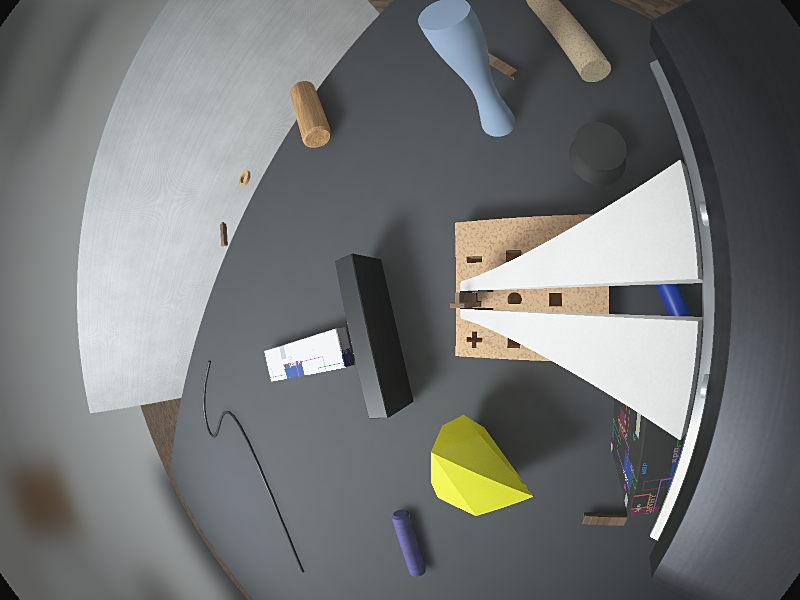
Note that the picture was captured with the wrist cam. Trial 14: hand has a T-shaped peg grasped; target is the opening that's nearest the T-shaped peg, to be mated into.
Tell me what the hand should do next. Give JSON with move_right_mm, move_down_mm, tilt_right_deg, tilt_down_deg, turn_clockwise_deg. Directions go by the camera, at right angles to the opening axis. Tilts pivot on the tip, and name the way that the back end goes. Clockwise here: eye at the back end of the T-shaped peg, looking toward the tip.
{"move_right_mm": 0.0, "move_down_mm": -0.1, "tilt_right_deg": 0, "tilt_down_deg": 0, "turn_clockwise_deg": 0}
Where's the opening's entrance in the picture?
[474, 299]
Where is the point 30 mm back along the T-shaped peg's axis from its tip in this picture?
[458, 300]
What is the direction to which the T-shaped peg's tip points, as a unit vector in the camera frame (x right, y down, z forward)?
[0.48, 0.00, 0.87]
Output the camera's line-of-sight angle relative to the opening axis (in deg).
15 deg
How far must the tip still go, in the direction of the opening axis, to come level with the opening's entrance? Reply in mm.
Unclear from nearly end-on: about 0 to 8 mm. A look from the side would settle it.
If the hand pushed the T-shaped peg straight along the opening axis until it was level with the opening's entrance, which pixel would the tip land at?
[474, 299]
